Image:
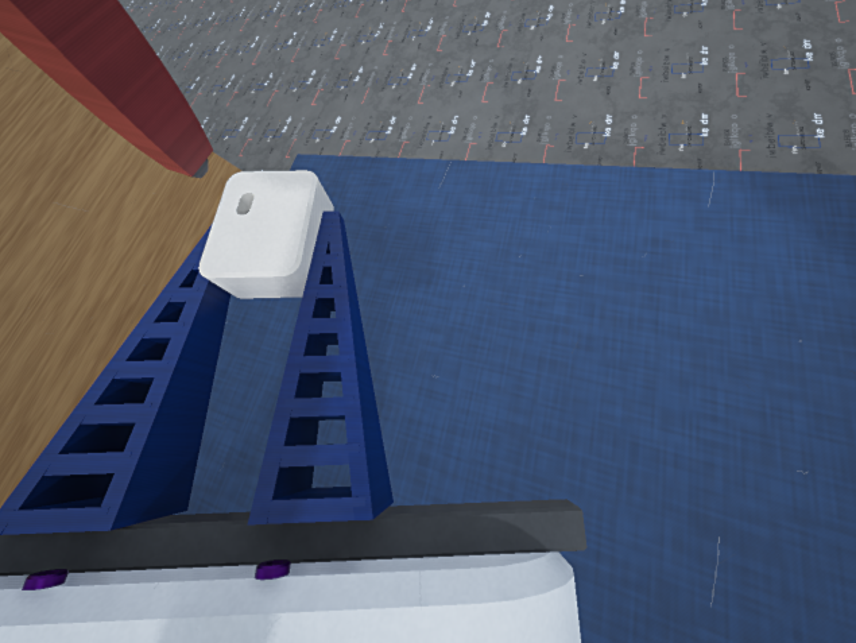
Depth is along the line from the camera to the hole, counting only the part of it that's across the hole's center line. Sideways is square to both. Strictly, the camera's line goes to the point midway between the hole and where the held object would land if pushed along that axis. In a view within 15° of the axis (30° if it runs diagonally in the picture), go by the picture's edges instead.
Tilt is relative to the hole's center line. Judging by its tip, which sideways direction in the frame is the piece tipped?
Left
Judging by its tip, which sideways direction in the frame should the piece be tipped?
Right
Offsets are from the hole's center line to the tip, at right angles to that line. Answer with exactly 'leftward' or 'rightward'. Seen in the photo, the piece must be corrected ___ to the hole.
rightward
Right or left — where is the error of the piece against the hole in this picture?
Left
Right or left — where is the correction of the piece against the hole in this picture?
Right
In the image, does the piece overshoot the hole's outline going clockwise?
Yes.
